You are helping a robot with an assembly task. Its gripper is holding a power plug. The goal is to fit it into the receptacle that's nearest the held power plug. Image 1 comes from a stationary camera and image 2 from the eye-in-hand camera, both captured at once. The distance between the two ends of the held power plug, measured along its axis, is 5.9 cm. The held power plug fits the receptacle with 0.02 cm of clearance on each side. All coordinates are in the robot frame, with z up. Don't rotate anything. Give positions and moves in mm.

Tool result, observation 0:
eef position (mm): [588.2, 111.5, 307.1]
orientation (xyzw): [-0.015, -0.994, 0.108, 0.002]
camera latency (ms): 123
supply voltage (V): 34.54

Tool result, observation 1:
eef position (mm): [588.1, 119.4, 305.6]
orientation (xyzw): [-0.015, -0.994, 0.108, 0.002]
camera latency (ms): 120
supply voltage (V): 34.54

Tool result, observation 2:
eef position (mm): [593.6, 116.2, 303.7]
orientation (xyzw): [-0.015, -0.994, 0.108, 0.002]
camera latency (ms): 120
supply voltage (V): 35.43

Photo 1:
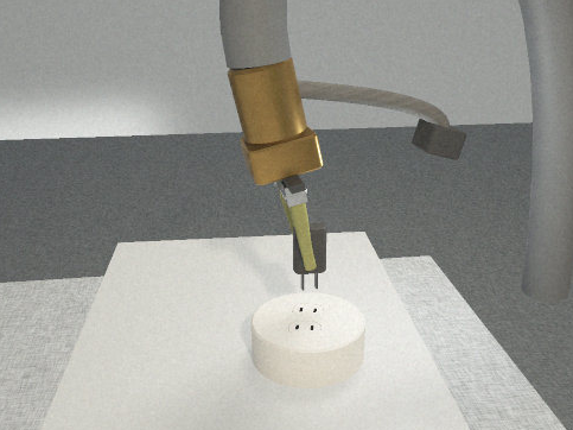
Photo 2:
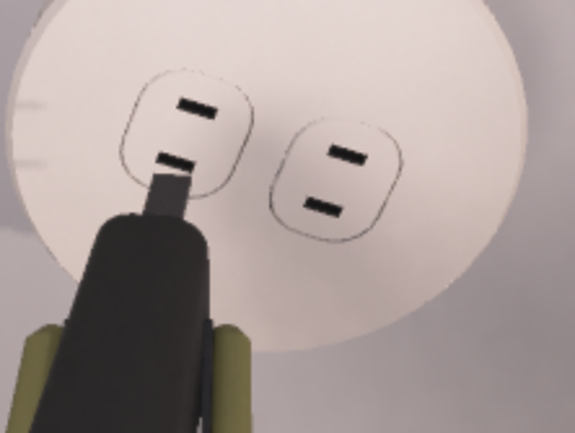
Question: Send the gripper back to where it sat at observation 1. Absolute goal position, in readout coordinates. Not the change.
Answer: [588.1, 119.4, 305.6]
